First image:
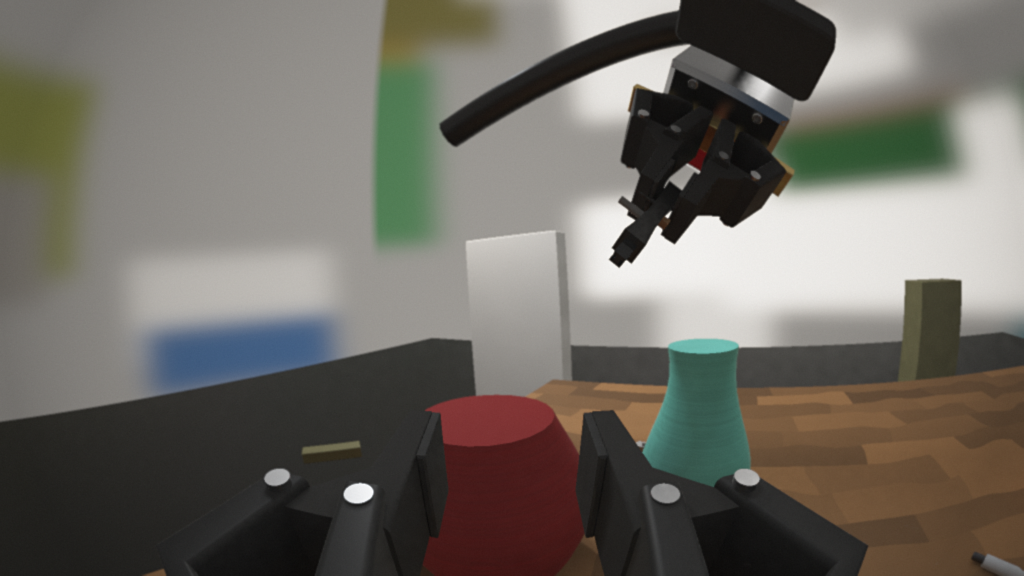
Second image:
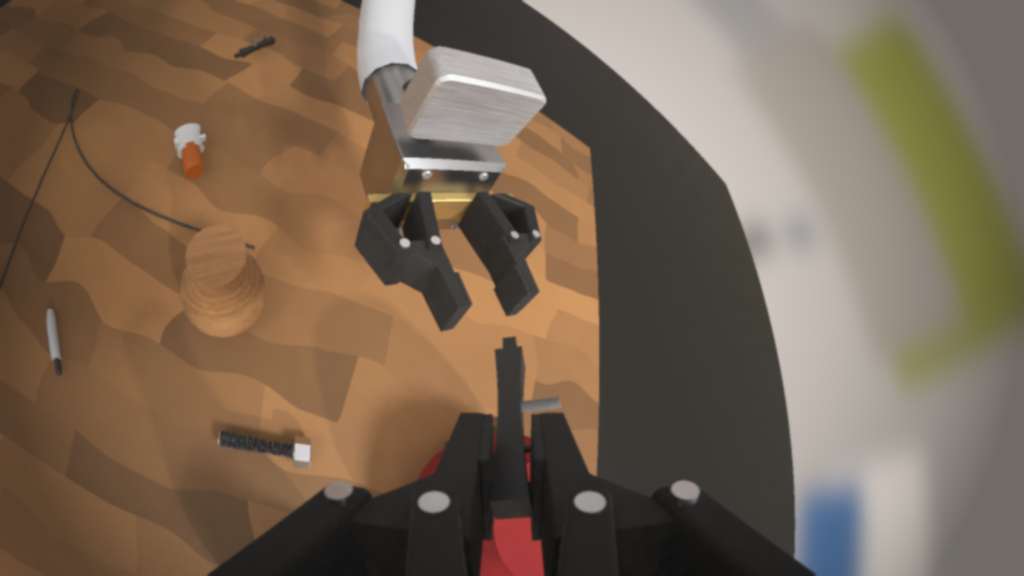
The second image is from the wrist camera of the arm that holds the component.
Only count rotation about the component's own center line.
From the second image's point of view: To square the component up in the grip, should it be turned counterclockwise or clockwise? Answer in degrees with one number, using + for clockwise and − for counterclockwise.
8
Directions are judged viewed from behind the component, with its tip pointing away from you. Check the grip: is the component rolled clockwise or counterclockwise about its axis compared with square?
Counterclockwise
